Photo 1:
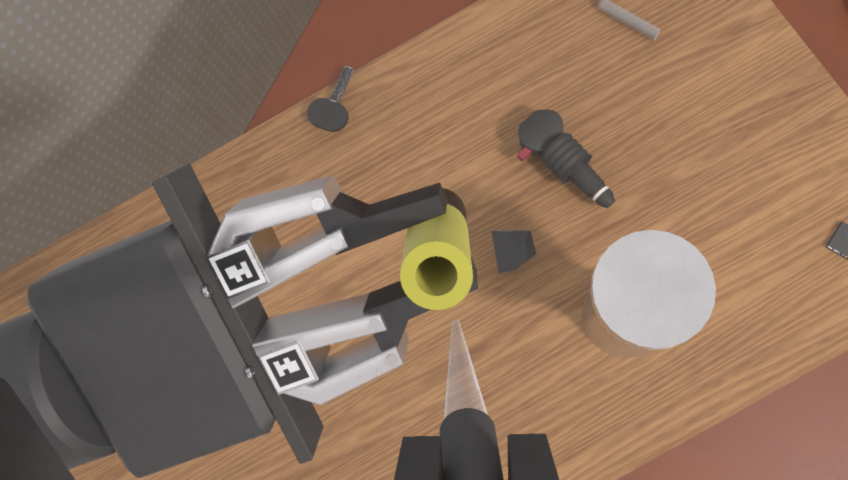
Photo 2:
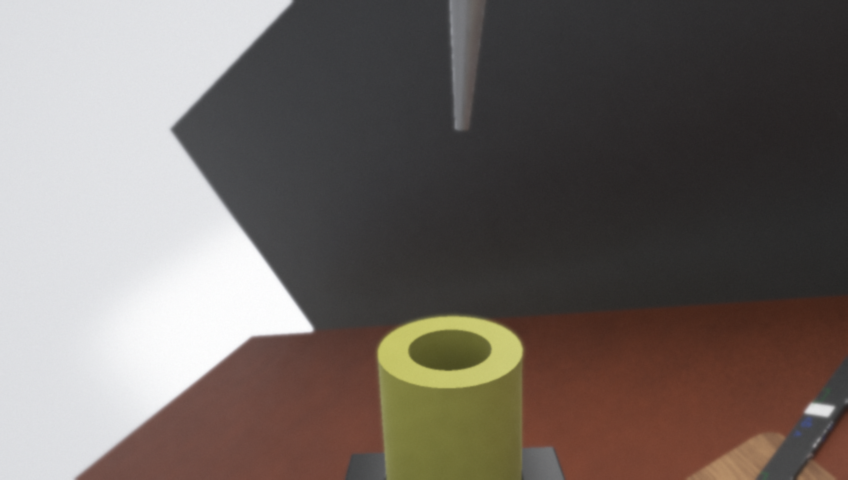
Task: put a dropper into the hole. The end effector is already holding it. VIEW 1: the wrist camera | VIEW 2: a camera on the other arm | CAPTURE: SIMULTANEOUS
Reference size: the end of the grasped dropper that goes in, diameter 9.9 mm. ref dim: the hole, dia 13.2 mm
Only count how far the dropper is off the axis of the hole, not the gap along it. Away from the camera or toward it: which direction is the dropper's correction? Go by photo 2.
Toward the camera.

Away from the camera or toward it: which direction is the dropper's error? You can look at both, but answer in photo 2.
Away from the camera.

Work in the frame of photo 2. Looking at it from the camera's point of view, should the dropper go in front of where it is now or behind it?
front

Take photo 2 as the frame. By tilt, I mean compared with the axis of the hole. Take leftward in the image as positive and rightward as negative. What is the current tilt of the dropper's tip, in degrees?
4°

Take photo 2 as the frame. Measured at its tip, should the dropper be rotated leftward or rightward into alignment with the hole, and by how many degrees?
Rightward, 4°

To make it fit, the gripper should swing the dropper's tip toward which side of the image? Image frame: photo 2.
Right

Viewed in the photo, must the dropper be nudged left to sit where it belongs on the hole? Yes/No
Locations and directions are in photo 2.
Yes

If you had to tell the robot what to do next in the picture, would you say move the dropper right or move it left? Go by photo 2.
I'd say move it left.

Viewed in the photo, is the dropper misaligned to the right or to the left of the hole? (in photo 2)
Right
